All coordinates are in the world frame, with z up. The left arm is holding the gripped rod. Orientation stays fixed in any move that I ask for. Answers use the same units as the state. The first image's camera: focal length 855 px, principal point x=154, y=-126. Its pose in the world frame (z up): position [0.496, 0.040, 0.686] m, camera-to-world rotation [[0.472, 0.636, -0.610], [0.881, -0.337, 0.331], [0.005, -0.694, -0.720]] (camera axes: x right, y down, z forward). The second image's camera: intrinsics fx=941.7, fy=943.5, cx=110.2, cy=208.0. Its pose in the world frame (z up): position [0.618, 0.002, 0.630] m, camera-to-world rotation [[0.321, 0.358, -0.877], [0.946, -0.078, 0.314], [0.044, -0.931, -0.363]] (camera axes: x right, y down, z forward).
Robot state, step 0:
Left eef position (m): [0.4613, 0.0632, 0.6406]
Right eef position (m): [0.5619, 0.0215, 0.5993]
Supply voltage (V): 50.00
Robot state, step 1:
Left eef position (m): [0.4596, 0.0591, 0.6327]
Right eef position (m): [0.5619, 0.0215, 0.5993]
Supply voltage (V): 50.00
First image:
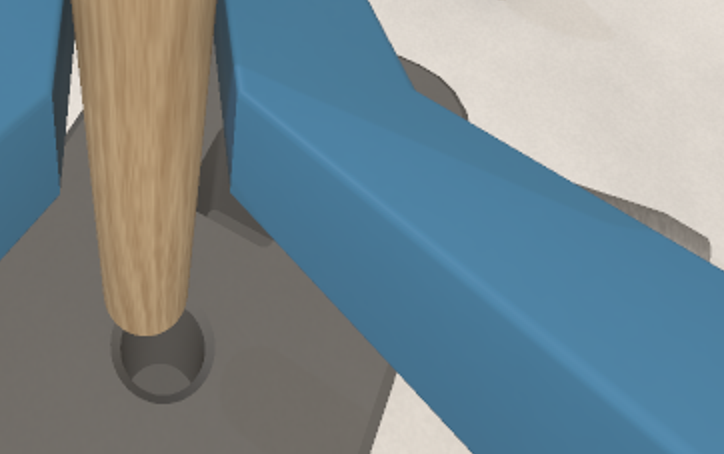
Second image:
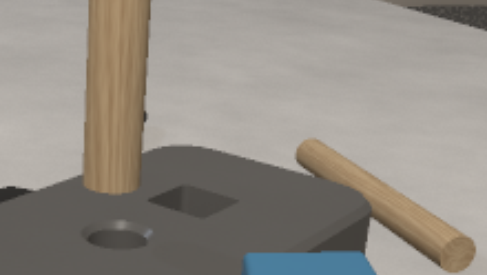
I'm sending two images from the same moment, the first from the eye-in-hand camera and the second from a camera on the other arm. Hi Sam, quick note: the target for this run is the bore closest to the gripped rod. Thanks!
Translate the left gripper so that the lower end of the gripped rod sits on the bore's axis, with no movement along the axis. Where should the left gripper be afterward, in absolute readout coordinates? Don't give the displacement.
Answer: [0.4642, 0.0592, 0.6327]

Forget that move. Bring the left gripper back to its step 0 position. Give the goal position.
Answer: [0.4613, 0.0632, 0.6406]

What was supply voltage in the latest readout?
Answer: 50.00 V
